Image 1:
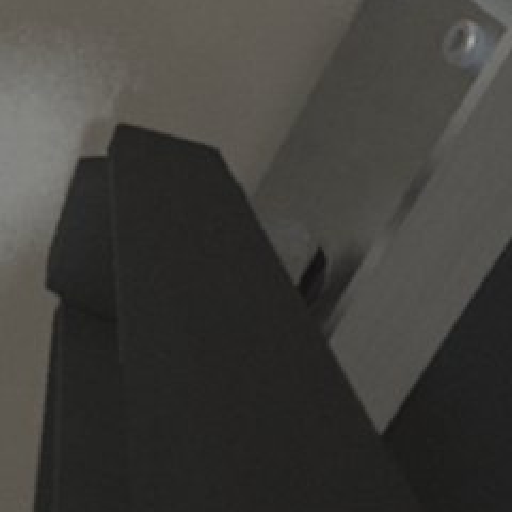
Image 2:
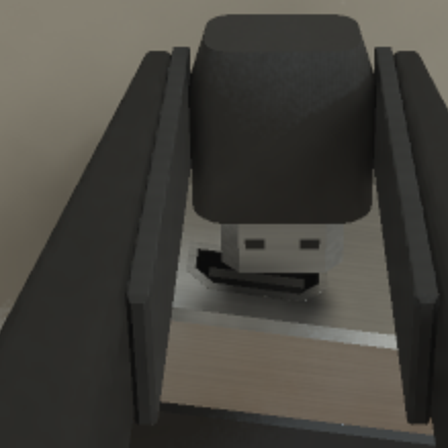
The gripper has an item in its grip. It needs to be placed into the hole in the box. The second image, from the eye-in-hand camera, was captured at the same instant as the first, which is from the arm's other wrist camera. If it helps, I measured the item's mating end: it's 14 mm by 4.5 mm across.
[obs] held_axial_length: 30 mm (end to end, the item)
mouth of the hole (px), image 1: (299, 302)
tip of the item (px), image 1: (291, 280)
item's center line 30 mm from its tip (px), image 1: (65, 222)
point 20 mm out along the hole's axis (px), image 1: (160, 247)
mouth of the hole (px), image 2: (257, 272)
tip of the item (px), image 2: (282, 260)
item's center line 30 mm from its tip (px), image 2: (282, 35)
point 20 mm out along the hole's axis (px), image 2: (283, 135)
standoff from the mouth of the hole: 2.5 mm
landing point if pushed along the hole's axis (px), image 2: (279, 276)
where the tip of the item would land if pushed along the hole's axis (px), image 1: (309, 287)
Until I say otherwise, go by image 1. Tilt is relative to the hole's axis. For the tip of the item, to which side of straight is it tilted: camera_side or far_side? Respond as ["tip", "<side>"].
["tip", "camera_side"]
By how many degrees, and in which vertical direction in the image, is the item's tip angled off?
6.5° up
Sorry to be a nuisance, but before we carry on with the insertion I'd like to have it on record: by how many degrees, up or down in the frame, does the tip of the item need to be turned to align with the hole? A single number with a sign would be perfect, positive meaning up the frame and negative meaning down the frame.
-6.5°
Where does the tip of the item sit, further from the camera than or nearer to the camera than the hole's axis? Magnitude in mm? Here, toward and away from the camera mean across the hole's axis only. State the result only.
nearer, 1.5 mm
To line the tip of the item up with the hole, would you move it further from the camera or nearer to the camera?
further
